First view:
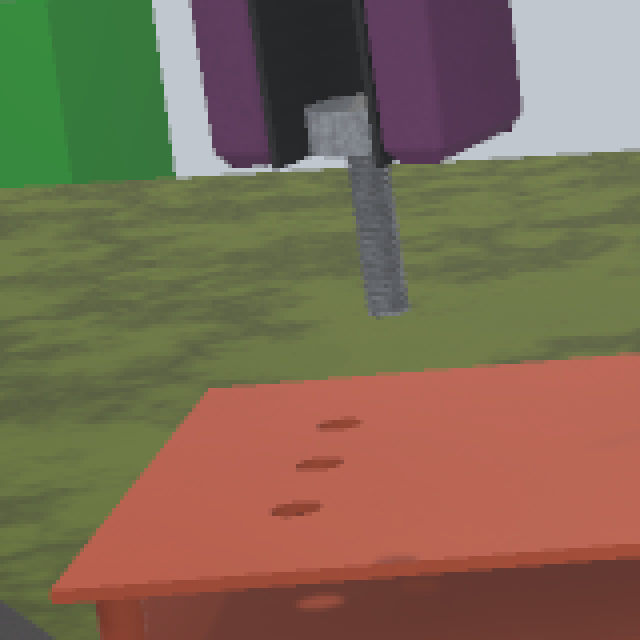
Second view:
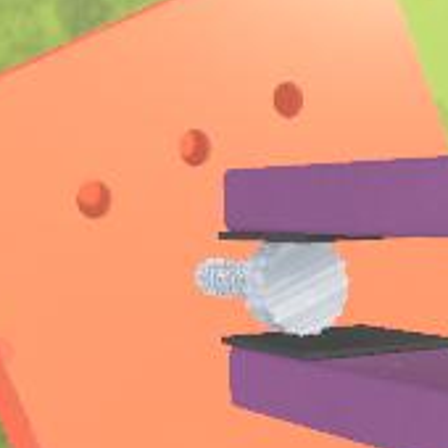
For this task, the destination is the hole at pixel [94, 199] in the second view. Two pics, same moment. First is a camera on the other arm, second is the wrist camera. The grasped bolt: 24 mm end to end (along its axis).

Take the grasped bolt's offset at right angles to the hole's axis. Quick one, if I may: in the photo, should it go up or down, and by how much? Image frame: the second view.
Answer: Up, 11 mm
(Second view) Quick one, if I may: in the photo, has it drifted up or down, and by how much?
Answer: Down, 11 mm
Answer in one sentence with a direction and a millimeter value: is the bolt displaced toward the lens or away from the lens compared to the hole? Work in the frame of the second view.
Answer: It is displaced 7 mm away from the lens.
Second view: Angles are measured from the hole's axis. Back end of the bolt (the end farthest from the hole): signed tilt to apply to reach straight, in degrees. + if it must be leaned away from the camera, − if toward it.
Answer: 3°
